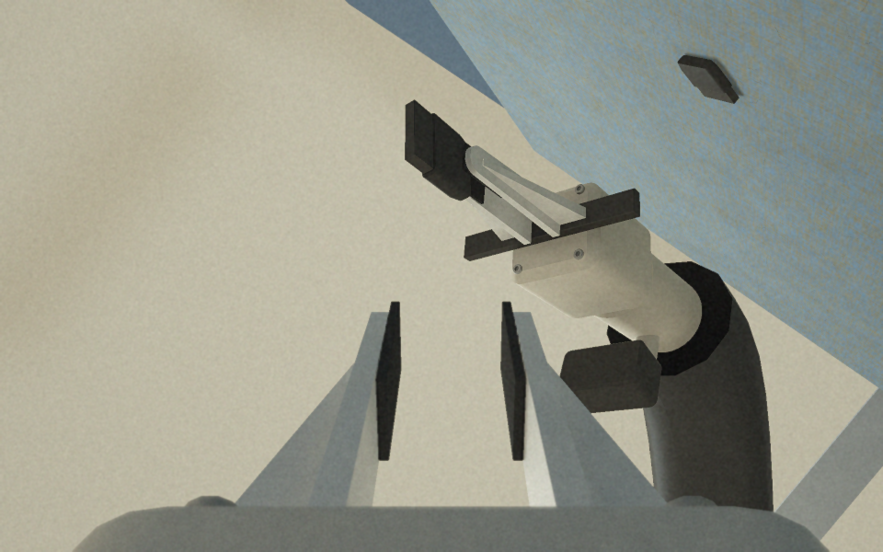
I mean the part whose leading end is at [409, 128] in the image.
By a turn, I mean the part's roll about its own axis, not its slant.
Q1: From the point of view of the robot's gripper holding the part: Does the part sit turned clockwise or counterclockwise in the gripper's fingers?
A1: Clockwise
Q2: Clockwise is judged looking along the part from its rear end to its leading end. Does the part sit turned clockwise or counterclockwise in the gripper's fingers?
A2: Clockwise
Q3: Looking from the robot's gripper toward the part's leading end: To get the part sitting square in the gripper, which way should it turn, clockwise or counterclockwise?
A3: Counterclockwise
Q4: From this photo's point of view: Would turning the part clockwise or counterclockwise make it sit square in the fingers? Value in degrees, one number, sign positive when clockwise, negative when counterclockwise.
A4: 9
